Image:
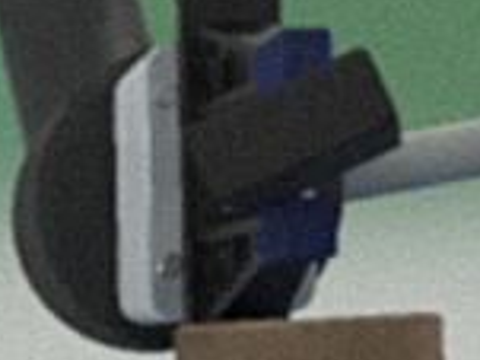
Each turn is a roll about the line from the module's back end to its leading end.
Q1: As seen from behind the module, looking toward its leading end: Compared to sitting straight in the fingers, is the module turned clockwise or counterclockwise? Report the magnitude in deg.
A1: 22 degrees clockwise
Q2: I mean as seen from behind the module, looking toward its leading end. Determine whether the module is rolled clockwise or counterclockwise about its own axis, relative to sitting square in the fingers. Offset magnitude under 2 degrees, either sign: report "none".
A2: clockwise
